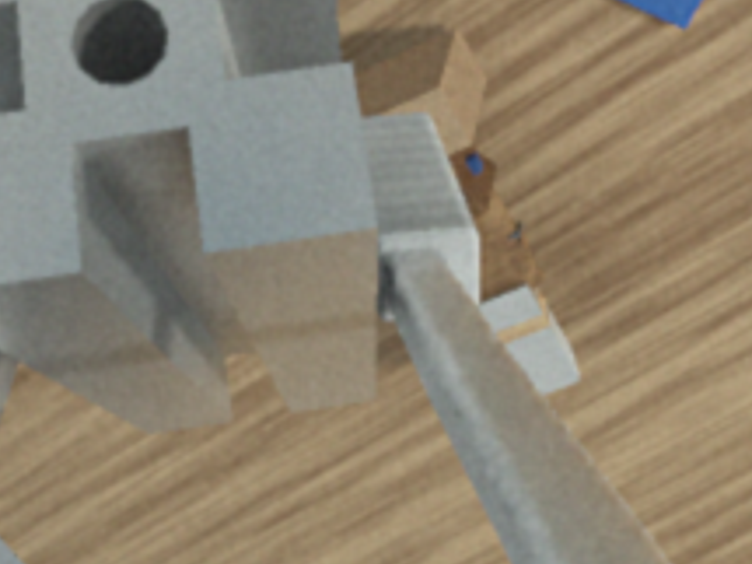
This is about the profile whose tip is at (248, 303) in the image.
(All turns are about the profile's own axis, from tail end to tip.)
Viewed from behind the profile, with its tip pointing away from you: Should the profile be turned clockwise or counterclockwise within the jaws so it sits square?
clockwise
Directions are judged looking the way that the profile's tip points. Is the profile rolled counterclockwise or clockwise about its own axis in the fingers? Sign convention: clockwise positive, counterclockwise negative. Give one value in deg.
-2
